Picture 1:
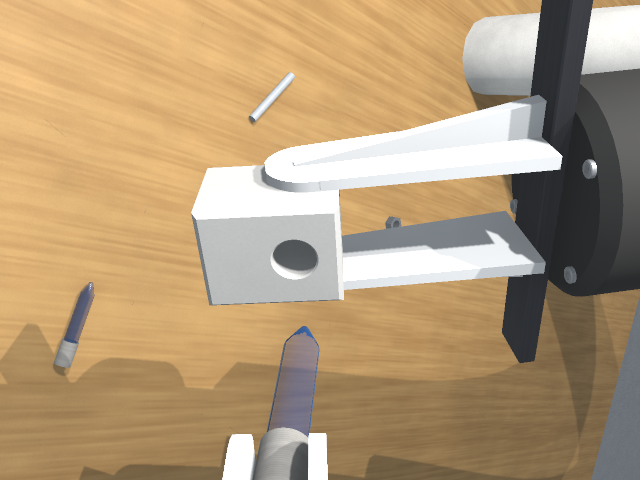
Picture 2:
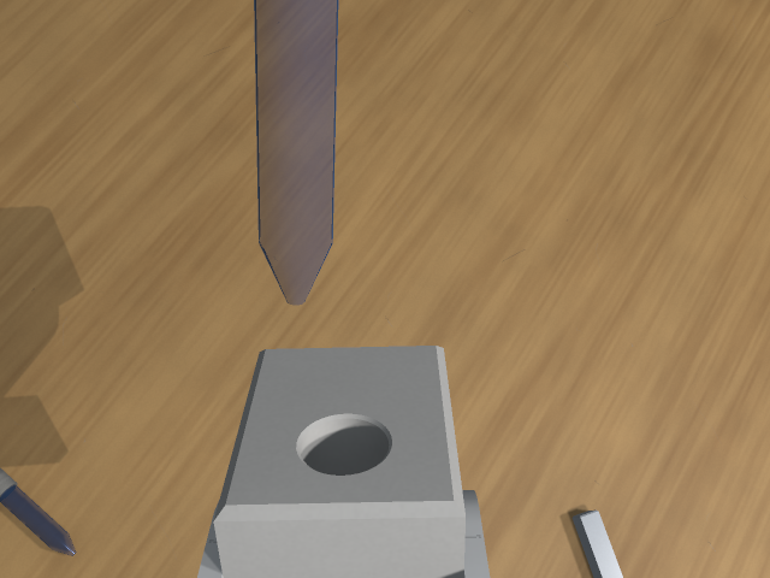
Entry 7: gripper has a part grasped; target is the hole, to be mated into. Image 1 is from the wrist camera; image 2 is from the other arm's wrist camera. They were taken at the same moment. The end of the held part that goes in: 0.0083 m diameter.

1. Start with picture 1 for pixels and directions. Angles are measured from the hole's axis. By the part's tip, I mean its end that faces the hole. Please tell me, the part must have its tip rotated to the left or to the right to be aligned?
To the left.

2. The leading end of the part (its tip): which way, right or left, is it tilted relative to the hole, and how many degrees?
Right, 4°

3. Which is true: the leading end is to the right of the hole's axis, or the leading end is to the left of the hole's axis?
Right

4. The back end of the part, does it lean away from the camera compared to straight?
No

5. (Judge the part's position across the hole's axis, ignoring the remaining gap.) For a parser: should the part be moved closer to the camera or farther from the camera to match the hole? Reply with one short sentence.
It should be moved closer to the camera.

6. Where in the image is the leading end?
(304, 329)

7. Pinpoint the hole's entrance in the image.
(294, 259)

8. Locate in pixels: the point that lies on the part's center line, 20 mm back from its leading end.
(295, 386)

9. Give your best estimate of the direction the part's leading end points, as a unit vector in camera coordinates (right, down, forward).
[0.07, -0.47, 0.88]

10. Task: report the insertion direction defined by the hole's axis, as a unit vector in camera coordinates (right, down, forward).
[0.01, -0.54, 0.84]

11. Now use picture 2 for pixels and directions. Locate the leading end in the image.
(295, 301)

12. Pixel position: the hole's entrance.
(344, 442)

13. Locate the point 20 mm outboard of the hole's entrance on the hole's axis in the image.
(336, 312)

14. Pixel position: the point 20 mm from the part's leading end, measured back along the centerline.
(296, 129)

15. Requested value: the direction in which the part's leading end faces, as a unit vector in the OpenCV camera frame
[-0.05, 0.91, 0.41]

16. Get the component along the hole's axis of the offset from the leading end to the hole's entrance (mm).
23.3

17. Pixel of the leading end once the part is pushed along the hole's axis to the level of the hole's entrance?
(309, 458)

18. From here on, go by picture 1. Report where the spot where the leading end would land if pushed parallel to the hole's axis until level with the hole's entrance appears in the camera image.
(307, 272)

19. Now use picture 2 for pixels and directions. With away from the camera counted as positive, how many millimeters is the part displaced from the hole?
-2.6 mm

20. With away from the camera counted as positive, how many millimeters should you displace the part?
2.6 mm
